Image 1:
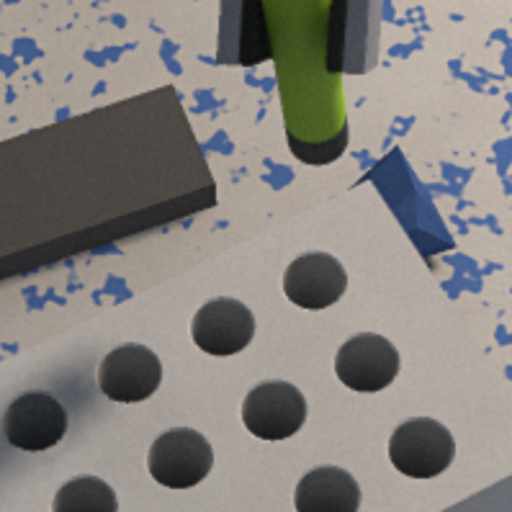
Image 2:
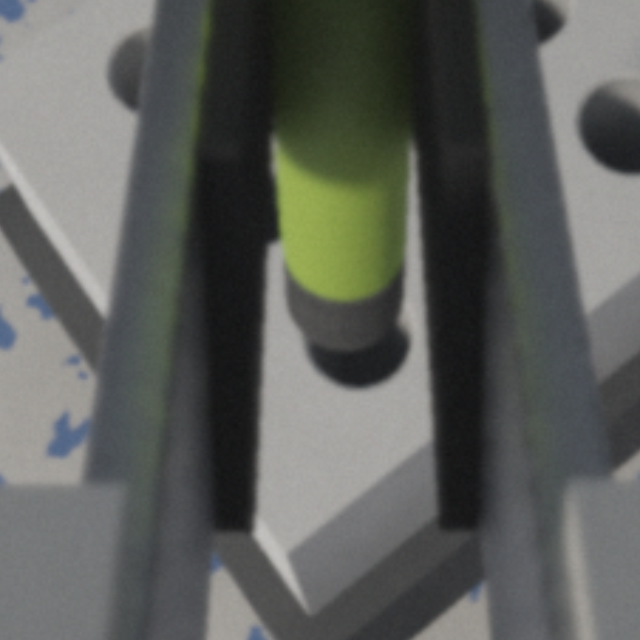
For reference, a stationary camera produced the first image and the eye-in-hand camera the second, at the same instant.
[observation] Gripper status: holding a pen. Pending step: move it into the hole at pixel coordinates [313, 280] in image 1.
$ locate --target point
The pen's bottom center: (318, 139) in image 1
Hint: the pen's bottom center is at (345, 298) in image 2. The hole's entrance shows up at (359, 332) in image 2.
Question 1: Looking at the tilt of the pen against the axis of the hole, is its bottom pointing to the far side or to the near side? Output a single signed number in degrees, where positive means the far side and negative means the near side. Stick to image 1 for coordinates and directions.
8
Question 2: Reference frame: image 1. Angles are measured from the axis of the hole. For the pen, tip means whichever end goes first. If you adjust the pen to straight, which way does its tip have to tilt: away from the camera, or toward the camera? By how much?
Toward the camera, 8 degrees
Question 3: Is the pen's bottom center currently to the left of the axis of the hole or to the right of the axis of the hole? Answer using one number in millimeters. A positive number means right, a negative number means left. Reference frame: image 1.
0.6
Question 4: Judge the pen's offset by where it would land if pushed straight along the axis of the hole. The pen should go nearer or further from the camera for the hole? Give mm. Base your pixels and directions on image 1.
Nearer, 6.4 mm.
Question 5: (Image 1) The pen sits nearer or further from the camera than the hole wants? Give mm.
Further, 6.4 mm.
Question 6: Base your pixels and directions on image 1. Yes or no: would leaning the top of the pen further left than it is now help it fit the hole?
no
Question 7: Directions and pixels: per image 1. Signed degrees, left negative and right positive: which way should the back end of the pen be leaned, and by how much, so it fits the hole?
+3°
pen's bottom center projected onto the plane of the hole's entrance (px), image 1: (317, 245)
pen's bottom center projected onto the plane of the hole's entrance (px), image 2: (361, 401)
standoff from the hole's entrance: 34.4 mm
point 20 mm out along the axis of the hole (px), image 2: (350, 271)
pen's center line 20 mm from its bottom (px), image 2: (343, 179)
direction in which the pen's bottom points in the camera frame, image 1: [0.12, 0.31, 0.94]
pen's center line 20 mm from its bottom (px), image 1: (310, 87)
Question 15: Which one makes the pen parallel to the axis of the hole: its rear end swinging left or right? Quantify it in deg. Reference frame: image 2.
2° left
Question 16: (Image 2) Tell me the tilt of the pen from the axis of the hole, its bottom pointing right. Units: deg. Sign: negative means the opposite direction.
-2
